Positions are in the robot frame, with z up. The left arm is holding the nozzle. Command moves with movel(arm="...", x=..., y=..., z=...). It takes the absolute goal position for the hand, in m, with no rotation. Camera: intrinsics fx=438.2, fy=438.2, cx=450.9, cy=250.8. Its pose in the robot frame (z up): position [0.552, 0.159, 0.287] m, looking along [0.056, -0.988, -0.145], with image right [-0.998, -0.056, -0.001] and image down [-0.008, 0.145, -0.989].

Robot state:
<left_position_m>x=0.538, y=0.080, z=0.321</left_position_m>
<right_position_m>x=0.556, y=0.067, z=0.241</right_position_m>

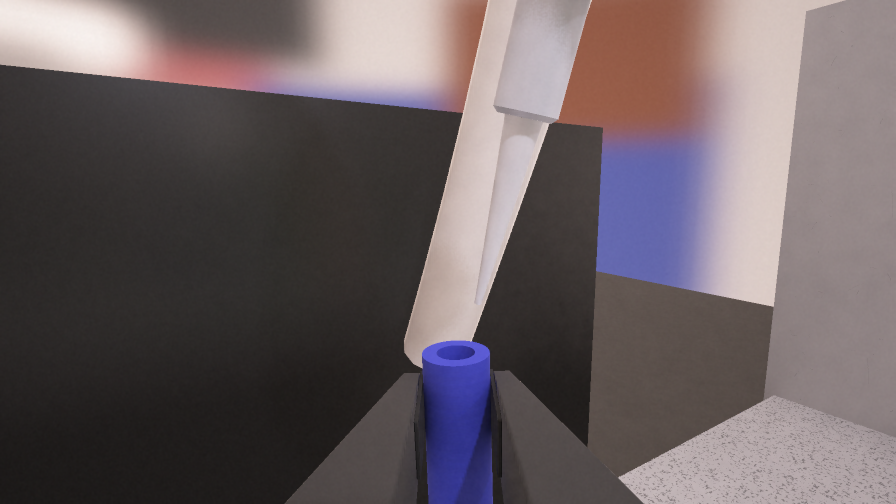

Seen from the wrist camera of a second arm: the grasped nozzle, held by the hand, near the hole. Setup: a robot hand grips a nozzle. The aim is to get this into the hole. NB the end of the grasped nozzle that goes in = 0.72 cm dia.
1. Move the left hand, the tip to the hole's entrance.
movel(arm="left", x=0.543, y=0.080, z=0.310)
